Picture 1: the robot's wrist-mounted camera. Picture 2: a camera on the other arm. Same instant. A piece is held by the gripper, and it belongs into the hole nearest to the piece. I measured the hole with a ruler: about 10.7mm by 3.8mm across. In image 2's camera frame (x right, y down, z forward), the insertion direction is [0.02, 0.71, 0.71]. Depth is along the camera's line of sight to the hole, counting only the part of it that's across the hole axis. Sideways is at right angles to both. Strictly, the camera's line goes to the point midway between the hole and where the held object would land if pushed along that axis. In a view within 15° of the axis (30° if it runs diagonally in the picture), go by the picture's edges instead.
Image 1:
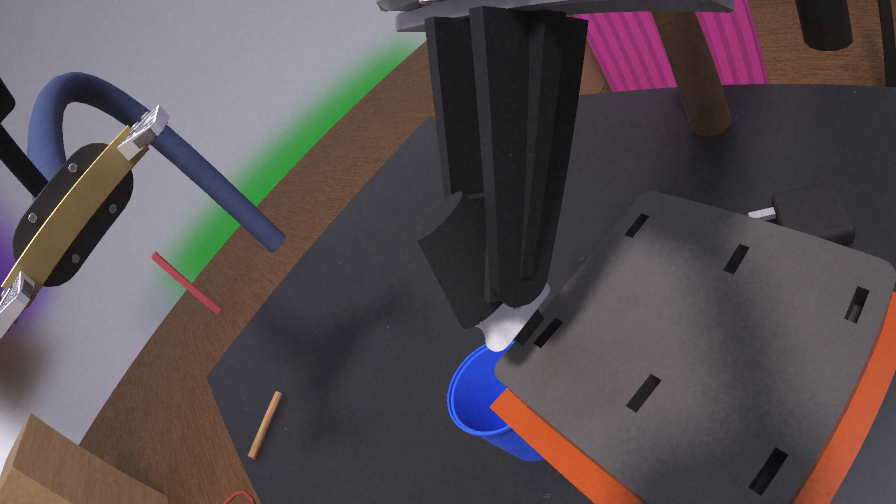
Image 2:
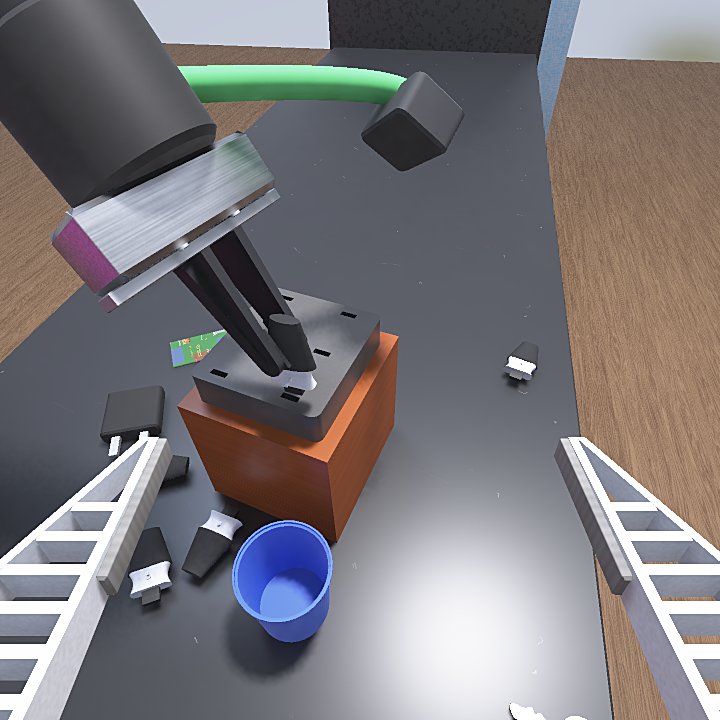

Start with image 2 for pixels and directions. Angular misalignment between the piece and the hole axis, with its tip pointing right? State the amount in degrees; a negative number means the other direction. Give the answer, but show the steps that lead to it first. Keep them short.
Tip at [294, 391]
30 mm back along its center line: [289, 350]
If it were straight, that would be at [287, 351]
The difference has a component of 1.3 px right
At about 2.04 px/mm, that's 1.3 / 2.04 = 0.6 mm
Its top leans asin(0.6 / 30) = 1° that way, so its tip points left
So: -1

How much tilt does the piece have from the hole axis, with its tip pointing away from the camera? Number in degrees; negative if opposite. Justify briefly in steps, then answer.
If it were straight, the piece would be seen about 42° from end-on
It's seen about 44° from end-on
Its top leans 44 - 42 = 2° farther from the camera, so its tip points closer to the camera
So: -2

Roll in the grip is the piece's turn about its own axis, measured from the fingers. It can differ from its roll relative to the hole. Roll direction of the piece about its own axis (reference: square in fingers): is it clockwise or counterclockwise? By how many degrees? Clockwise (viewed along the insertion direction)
counterclockwise, 9°

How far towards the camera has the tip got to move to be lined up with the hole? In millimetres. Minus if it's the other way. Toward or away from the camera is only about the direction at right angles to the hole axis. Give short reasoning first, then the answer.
Image 2: tip at [294, 391], hole at [290, 397]
Image 1: tip at [530, 330], hole at [548, 332]
Let g be the gap along the axis, d the offset away from image 2's camera, and s the offset to the right in image 2
s ≈ 3.1 mm
In image 2 it looks 2.6 mm out along the axis: 0.66 g + 0.75 d - 0.01 s = 2.6
In image 1 it looks 3.9 mm out along the axis: 0.67 g - 0.45 d - 0.59 s = 3.9
Solving: g = 6.9 mm, d = -2.5 mm
So: -2.5

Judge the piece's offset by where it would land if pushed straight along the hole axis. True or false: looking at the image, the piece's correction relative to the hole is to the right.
False

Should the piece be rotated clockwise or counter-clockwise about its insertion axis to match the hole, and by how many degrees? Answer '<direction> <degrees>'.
clockwise 5

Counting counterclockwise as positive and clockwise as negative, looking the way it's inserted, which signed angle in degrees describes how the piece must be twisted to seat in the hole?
-5°
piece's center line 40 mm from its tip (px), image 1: [460, 242]
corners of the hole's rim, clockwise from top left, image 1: [555, 317], [563, 322], [540, 348], [533, 343]
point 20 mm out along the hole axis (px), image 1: [519, 294]
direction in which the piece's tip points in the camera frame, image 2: [0.00, 0.73, 0.68]
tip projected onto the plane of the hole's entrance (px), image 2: [296, 399]
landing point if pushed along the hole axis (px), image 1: [539, 342]

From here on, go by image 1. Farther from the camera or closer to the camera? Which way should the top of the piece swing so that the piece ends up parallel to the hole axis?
farther

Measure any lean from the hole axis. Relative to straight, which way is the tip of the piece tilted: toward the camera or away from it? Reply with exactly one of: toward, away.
away
